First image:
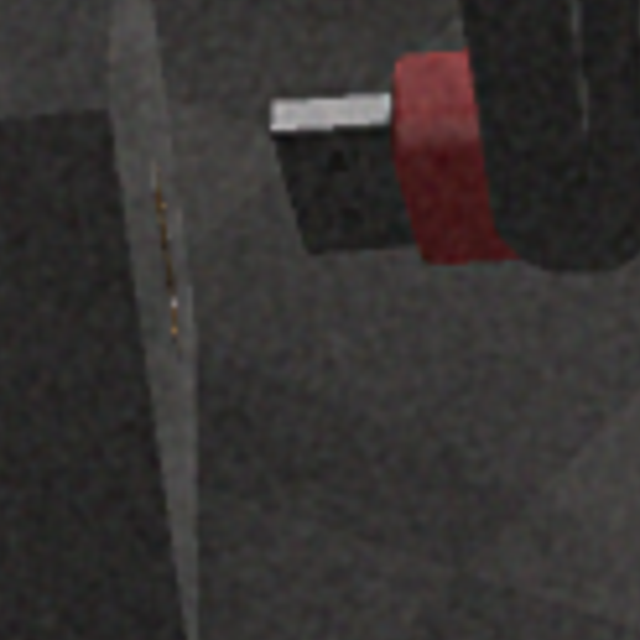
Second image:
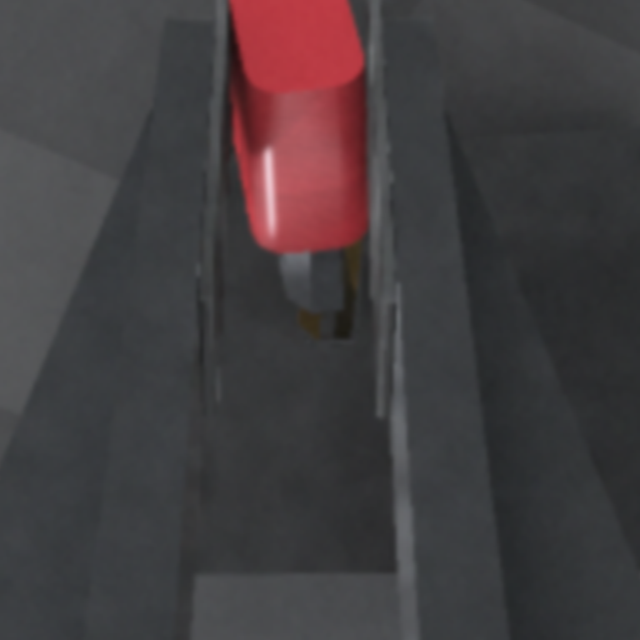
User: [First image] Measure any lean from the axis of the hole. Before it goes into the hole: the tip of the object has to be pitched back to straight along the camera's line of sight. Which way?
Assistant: Toward the lens
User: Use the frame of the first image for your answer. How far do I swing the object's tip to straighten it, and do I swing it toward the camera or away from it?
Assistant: 10°, toward the camera
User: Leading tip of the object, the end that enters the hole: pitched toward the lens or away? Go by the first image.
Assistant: Away
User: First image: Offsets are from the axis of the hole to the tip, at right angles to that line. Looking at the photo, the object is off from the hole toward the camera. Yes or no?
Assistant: Yes
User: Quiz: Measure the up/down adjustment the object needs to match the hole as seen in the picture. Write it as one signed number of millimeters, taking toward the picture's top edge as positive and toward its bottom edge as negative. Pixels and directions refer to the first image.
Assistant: -5 mm
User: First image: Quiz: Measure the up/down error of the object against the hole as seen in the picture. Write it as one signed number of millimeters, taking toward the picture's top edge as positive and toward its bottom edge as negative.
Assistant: +5 mm
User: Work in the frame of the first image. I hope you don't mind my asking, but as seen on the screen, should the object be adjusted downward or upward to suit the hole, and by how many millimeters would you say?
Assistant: Downward, 5 mm
